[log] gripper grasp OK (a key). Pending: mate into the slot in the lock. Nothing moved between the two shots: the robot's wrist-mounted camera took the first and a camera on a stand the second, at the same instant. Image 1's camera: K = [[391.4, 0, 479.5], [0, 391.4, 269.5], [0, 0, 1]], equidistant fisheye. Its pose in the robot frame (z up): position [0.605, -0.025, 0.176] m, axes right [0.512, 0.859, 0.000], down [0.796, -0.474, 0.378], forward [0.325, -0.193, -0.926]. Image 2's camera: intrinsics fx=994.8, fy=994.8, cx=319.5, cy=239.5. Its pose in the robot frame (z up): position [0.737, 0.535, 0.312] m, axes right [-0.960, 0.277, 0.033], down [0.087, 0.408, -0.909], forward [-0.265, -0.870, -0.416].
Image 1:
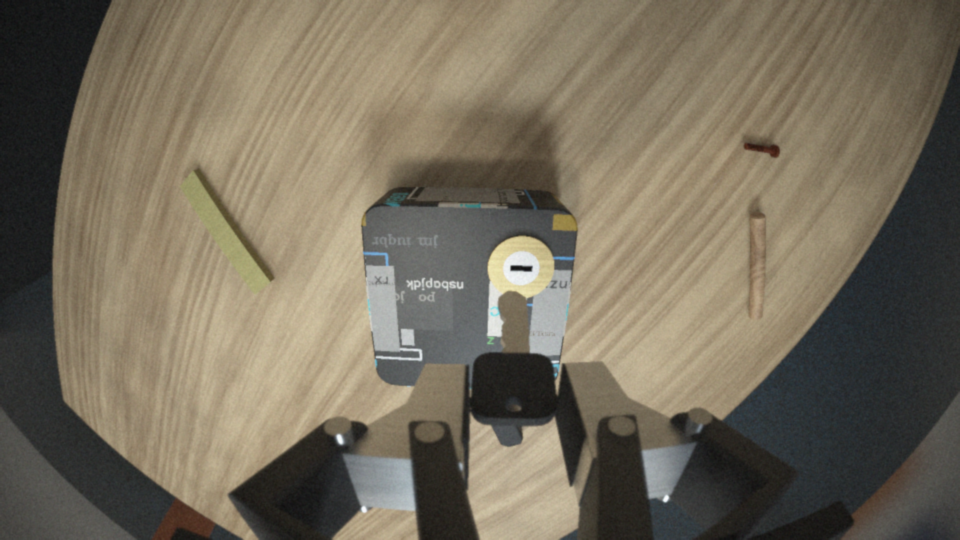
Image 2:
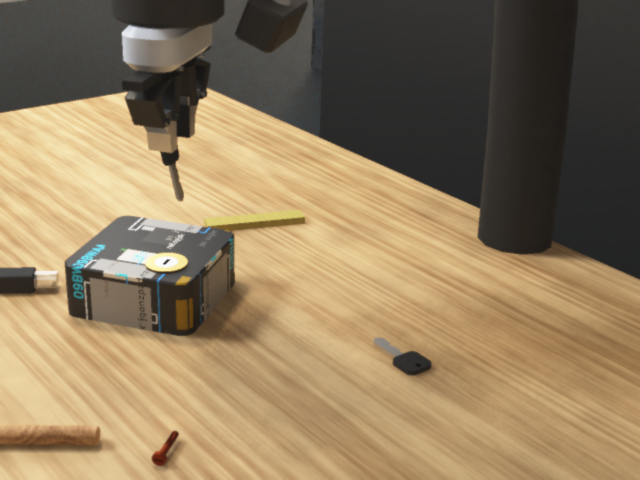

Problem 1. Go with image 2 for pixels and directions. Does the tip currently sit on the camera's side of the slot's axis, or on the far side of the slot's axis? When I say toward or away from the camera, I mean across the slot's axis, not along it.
Far side
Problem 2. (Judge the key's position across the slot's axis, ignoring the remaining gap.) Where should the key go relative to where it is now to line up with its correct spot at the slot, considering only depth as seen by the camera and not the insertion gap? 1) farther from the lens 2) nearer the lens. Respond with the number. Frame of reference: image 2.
2
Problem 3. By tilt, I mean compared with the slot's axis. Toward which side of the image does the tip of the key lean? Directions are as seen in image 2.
Right
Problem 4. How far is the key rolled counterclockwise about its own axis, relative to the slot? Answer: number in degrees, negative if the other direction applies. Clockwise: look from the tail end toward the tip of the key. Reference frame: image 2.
1.5
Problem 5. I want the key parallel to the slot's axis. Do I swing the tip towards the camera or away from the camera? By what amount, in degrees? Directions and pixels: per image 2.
7.9° away
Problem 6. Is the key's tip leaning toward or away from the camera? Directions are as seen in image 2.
It's leaning toward the camera.
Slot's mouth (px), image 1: [521, 268]
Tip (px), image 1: [511, 293]
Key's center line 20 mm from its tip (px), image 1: [512, 342]
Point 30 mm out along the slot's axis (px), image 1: [530, 302]
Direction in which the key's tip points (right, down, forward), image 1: [0.05, -0.58, 0.81]
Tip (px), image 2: [181, 200]
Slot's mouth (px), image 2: [166, 261]
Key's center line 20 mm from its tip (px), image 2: [174, 170]
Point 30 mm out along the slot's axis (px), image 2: [164, 218]
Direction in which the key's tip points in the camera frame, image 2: [0.18, 0.93, 0.31]
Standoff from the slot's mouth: 40.4 mm
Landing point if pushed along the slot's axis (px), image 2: [182, 259]
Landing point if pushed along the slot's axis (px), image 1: [503, 248]
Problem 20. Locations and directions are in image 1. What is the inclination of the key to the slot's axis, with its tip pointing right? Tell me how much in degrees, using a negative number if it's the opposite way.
5.8
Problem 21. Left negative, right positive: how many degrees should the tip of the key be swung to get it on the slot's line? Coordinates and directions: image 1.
-5.8°
